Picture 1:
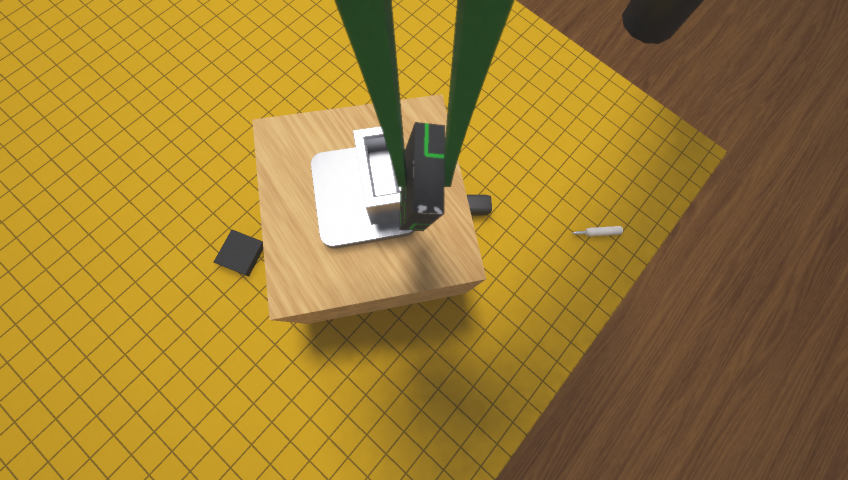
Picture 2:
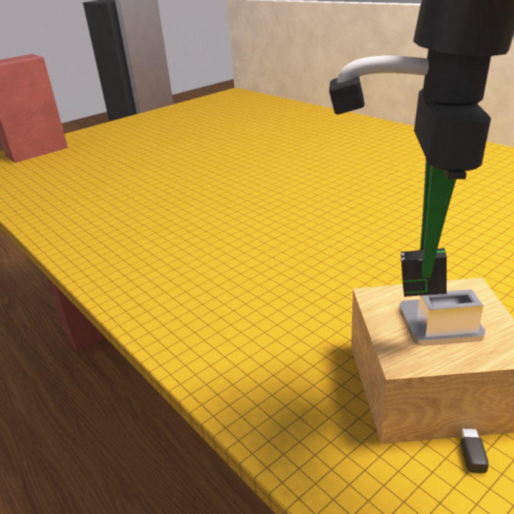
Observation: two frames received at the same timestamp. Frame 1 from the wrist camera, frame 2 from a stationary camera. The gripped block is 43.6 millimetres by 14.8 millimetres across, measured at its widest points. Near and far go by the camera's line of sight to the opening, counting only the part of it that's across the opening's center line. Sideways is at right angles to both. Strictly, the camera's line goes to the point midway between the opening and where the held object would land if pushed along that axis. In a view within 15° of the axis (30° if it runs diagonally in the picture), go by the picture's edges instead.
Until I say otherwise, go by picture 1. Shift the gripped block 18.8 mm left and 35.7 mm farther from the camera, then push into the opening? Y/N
No. Tilt the gripped block's tail end 8° left and 8° farther from the camera, pivoting on its lower end. Twist it 11° counterclockwise, as seen from its tail end. Then make that move, and slide it straight in.
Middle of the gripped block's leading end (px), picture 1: x=412, y=195
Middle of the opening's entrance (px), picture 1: x=381, y=164
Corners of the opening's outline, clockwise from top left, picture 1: x=365, y=138, x=386, y=135, x=397, y=191, x=375, y=194
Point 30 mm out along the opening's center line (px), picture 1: x=377, y=141
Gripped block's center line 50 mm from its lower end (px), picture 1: x=428, y=168
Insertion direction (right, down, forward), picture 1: [-0.05, 0.25, 0.97]
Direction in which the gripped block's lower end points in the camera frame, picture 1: [-0.19, 0.11, 0.97]
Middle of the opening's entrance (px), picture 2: x=451, y=299
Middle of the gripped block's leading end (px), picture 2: x=424, y=290
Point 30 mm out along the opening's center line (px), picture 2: x=454, y=276
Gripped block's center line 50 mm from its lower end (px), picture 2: x=423, y=255
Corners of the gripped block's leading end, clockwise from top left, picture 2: x=402, y=287, x=444, y=284, x=446, y=294, x=403, y=297
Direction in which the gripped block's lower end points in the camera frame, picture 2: [0.22, 0.77, 0.60]
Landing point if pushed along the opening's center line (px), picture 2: x=422, y=309
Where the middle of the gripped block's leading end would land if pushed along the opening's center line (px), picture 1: x=411, y=210
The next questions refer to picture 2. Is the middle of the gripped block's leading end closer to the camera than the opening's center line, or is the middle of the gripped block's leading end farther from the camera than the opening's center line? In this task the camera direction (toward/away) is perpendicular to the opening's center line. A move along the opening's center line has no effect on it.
Closer
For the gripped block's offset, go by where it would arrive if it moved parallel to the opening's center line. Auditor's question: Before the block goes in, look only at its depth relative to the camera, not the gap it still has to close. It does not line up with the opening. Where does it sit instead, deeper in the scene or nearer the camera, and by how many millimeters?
Nearer the camera, 28.6 mm
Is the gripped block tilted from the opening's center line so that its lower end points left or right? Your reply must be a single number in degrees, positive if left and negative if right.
-5
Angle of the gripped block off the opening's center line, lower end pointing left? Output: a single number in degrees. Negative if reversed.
-5
